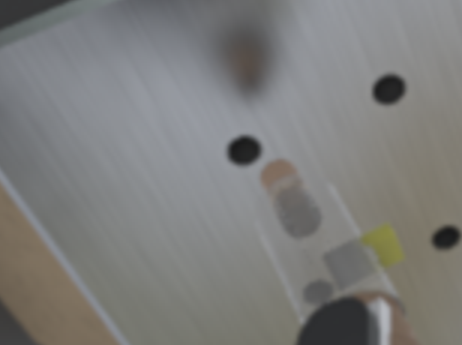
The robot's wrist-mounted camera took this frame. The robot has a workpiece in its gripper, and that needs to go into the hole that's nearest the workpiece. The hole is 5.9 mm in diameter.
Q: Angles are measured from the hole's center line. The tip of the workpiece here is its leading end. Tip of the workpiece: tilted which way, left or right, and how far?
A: 5.6° to the left
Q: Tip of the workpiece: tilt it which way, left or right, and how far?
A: 5.6° to the right
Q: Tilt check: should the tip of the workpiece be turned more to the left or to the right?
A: right
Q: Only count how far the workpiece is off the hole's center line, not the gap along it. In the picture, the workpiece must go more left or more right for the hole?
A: More left
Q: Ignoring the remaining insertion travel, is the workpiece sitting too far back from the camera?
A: No.
